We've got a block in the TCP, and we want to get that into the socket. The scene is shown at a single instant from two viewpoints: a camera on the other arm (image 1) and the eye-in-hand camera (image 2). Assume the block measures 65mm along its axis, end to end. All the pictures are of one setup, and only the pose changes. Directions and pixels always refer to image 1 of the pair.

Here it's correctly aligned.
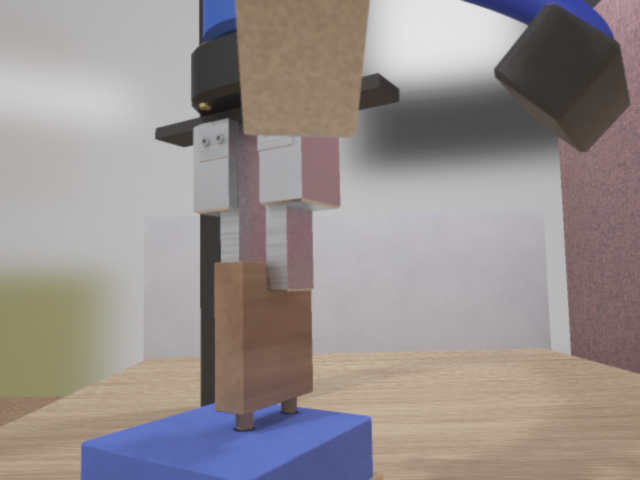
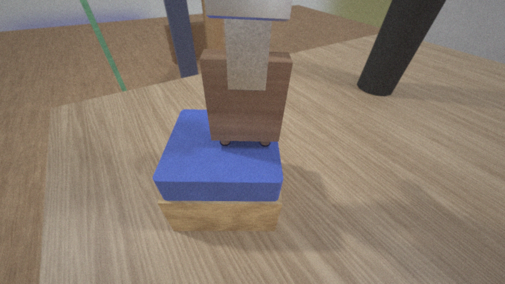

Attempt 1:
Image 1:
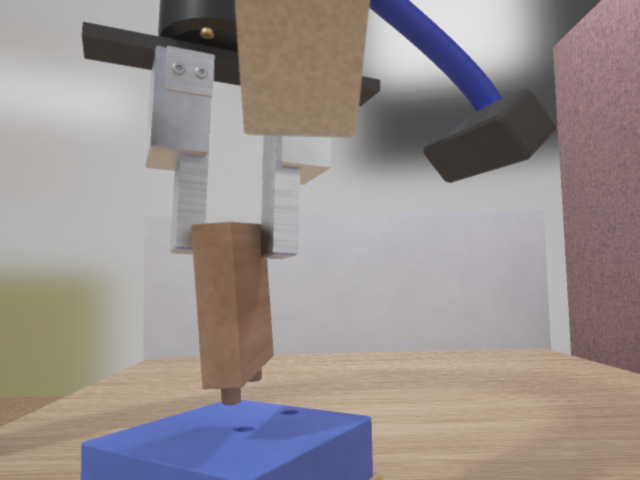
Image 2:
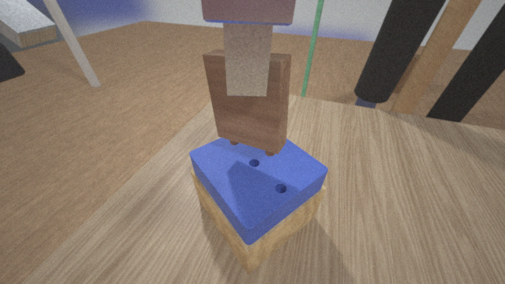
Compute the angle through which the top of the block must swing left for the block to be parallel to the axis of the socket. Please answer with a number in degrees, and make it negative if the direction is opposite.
-3
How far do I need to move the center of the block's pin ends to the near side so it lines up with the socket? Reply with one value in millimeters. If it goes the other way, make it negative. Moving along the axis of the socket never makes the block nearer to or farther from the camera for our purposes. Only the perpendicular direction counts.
-14.1
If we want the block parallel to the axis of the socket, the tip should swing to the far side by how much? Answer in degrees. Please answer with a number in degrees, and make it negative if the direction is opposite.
-4
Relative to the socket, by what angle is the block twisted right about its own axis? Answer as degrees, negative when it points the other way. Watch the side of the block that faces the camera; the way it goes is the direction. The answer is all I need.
23
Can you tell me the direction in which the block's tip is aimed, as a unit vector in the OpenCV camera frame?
[0.07, 1.00, 0.00]

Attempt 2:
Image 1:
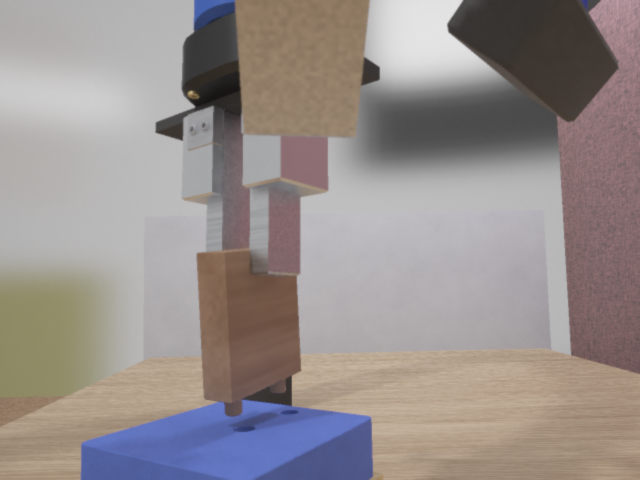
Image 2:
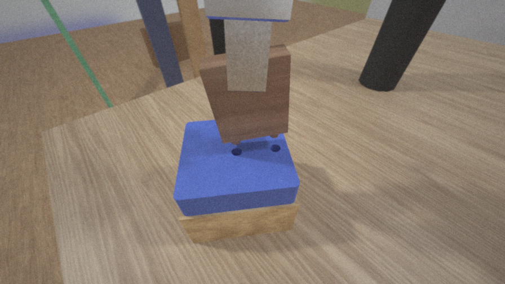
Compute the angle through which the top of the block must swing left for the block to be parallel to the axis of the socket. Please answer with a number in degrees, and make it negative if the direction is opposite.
-2
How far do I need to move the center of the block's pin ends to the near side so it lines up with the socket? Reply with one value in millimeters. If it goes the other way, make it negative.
3.4
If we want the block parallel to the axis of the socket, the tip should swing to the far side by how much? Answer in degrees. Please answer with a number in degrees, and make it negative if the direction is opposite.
-6
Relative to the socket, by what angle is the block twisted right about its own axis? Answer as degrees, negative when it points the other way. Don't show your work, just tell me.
1
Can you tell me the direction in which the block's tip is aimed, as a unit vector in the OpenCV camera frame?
[0.05, 1.00, 0.02]

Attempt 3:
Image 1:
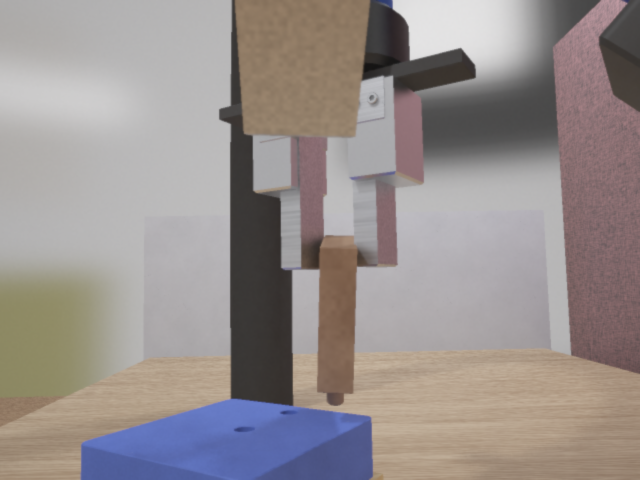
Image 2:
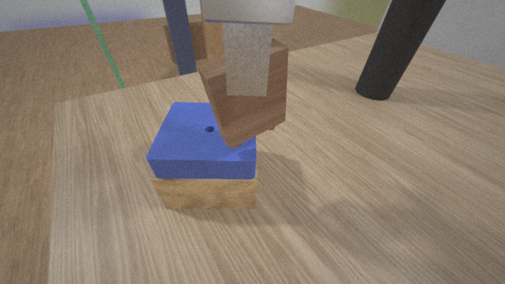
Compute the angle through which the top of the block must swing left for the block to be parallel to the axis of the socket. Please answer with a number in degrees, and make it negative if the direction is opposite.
2
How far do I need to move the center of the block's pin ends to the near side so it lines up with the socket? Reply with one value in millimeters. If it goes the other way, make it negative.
9.4
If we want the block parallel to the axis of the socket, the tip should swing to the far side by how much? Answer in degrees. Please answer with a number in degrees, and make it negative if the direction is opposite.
-11
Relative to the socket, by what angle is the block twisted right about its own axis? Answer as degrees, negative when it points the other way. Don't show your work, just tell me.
29
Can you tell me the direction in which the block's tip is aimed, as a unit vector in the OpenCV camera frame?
[-0.02, 0.99, 0.11]

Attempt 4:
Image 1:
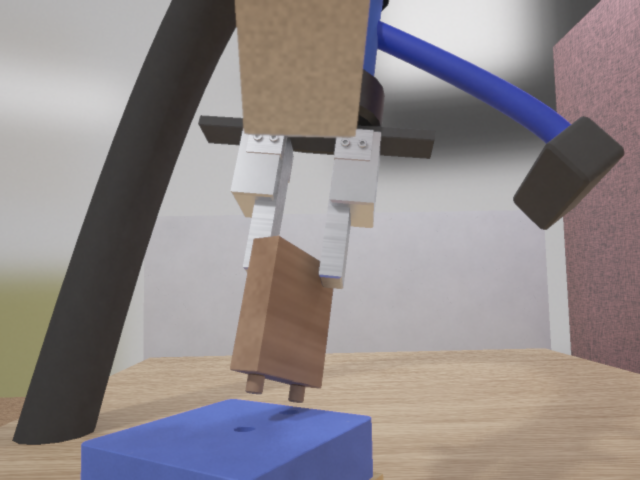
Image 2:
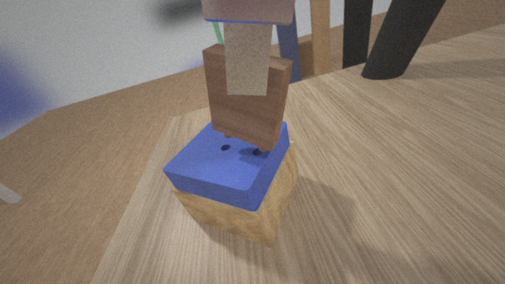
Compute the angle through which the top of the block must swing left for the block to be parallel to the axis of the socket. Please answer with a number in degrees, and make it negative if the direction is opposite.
10
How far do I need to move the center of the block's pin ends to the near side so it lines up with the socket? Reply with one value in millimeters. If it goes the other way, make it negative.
5.3
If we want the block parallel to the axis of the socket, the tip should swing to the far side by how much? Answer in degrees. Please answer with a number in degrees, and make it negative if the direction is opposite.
15
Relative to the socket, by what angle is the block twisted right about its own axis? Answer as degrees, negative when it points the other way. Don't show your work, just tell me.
-1
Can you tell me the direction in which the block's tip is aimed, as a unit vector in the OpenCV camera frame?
[-0.13, 0.93, -0.34]

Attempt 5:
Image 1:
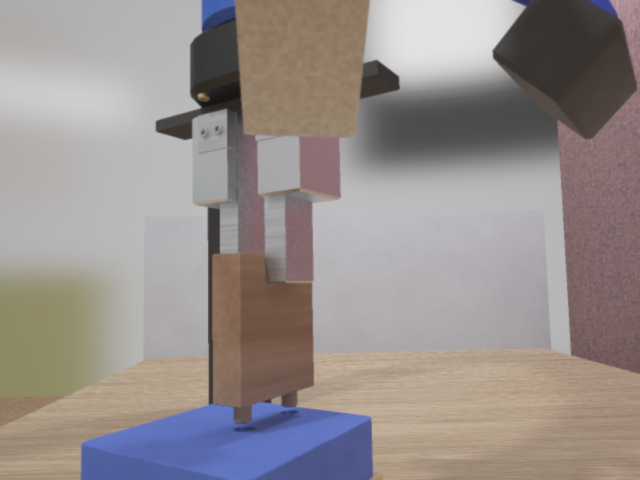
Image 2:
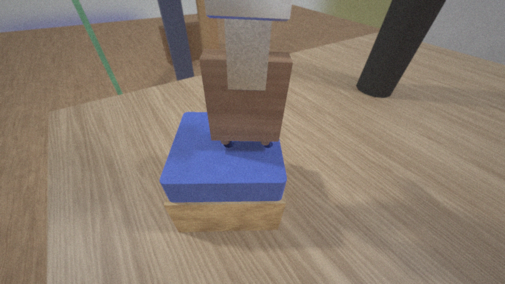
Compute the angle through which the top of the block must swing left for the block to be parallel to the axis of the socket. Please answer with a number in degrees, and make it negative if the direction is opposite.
0
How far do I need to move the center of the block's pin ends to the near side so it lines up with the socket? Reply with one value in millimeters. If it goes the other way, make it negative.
-3.0
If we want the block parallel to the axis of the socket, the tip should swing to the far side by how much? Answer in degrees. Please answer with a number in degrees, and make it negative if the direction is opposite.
0
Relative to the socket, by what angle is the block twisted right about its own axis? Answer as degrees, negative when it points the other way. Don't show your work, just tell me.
-1
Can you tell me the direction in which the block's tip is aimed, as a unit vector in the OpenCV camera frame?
[0.02, 1.00, -0.08]
